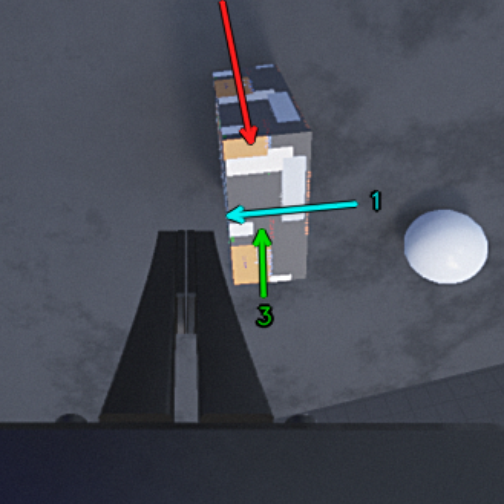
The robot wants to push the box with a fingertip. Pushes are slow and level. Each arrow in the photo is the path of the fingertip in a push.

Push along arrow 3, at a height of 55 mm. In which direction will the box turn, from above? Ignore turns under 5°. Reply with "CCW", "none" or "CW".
none
